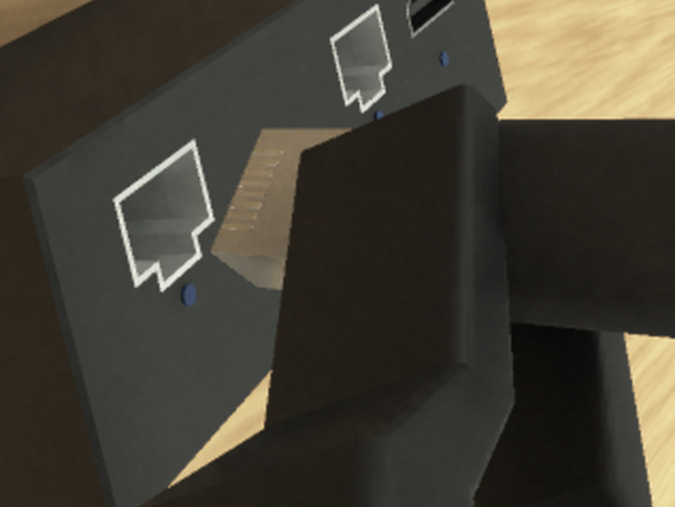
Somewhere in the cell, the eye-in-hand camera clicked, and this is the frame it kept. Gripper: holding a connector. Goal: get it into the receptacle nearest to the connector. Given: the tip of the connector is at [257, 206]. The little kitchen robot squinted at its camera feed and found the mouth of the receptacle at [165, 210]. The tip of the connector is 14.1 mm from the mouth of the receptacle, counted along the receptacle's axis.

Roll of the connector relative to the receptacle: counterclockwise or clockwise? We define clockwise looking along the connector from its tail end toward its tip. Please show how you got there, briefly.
Across its tip, its midline runs from [232, 269] to [282, 147]
Matched to the receptacle, that would run from [212, 237] to [300, 178]
So it's rolled about 37° counterclockwise
Final answer: counterclockwise

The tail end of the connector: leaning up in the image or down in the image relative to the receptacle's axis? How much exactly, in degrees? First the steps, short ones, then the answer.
Tip at [257, 206]
30 mm back along its center line: [539, 219]
If it were straight, that would be at [576, 192]
The difference has a component of 24.8 px down in the image
At about 13.62 px/mm, that's 24.8 / 13.62 = 1.8 mm
Its tail end leans asin(1.8 / 30) = 3° that way, so its tip points up in the image
Final answer: 3 degrees down

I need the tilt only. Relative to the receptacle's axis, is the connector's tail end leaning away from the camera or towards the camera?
towards

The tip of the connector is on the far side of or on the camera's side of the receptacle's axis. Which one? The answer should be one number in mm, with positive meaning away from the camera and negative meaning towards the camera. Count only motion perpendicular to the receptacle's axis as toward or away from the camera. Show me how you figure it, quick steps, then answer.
Tip at [257, 206], receptacle at [165, 210]
Gap along the axis ≈ 14.1 mm
Pushed straight in, it lands at [130, 212]
Its miss has a component of 35.7 px towards the camera
Scale that way ≈ 6.57 px/mm
Offset = 35.7 / 6.57 = 5.4 mm
Final answer: -5.4

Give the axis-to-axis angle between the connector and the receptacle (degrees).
13
